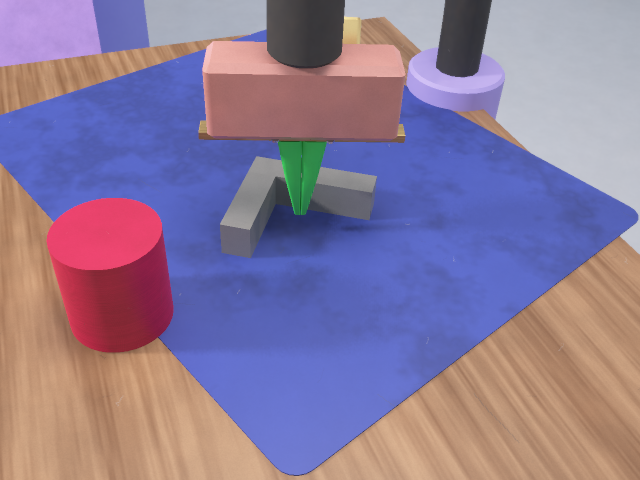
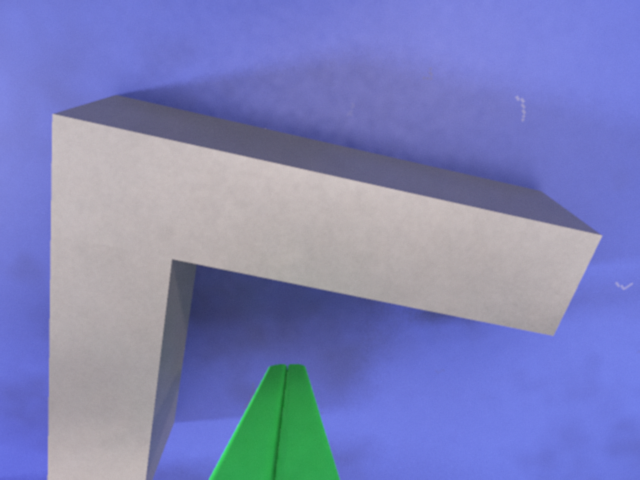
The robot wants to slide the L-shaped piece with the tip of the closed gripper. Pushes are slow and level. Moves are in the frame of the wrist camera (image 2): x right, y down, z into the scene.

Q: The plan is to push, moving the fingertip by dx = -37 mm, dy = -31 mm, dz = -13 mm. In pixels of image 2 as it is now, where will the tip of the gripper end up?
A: (86, 224)

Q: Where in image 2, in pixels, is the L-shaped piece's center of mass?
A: (238, 271)

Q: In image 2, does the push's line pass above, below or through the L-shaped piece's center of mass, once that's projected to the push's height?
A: Below it

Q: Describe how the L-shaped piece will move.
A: It slides, and turns clockwise by about 20° (seen from above).

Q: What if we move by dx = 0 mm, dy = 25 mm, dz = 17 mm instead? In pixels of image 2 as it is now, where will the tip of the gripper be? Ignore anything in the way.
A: (292, 454)

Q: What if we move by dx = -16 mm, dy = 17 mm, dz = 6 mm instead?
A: (217, 440)

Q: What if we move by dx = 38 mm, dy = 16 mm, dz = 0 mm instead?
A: (462, 446)
